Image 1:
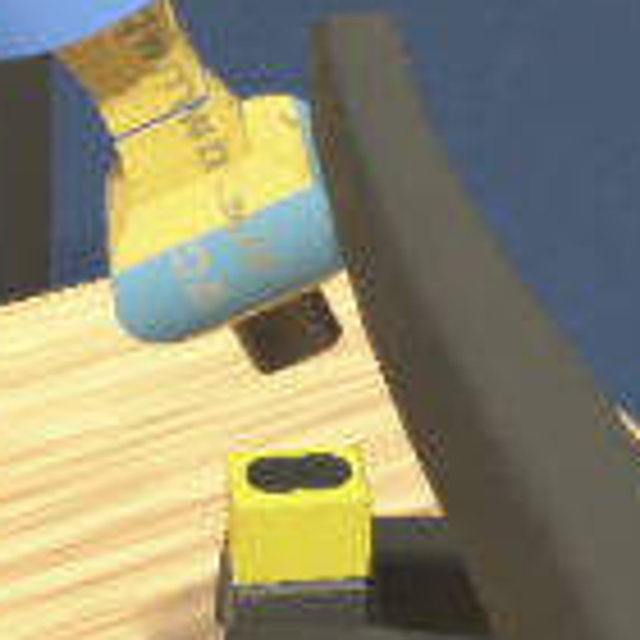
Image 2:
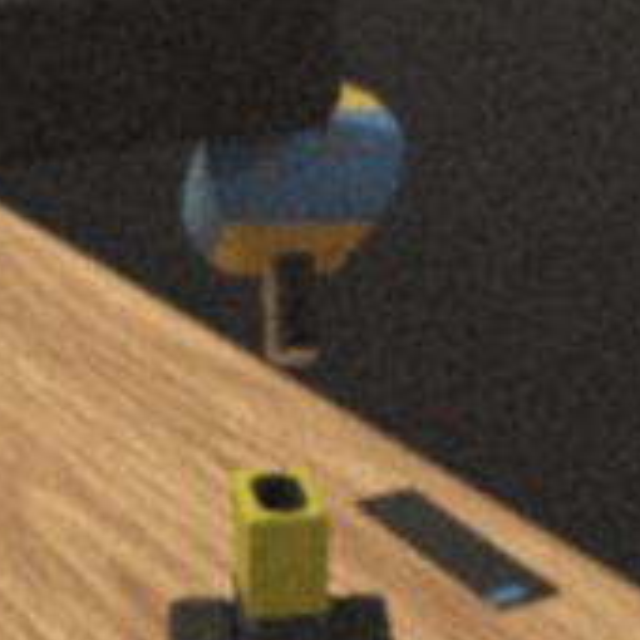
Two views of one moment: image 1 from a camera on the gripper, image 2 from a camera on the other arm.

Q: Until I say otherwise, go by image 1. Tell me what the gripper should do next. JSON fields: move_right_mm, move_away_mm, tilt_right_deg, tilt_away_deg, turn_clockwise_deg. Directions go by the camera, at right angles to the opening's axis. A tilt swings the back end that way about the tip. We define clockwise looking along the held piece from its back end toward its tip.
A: {"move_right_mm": 0.3, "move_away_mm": -1.5, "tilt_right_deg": 25, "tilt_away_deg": 2, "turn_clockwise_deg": 0}
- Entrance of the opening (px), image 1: (298, 472)
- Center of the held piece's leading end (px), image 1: (299, 350)
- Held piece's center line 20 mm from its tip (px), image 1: (214, 199)
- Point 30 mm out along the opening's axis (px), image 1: (306, 230)
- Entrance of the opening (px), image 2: (278, 492)
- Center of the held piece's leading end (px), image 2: (292, 356)
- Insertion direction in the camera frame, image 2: [0.00, 0.92, 0.40]
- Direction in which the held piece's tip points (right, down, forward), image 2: [0.04, 1.00, -0.03]
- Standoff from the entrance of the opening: 14.5 mm
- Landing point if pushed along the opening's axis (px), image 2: (293, 491)
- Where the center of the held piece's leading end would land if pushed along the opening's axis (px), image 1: (295, 462)
